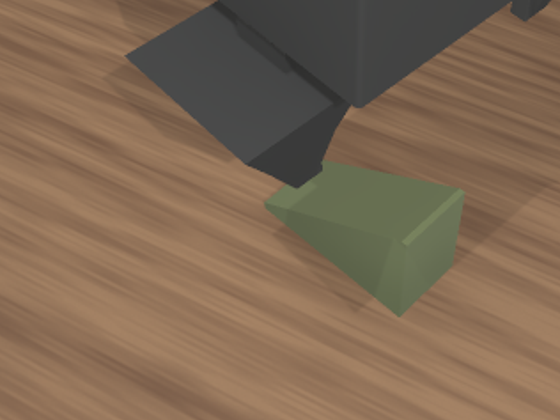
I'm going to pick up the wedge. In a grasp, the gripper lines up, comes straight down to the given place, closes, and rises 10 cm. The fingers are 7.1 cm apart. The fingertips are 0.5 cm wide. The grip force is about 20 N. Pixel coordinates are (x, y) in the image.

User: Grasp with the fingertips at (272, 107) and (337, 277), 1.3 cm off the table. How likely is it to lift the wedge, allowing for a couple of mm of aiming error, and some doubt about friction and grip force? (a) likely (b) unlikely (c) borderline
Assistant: b
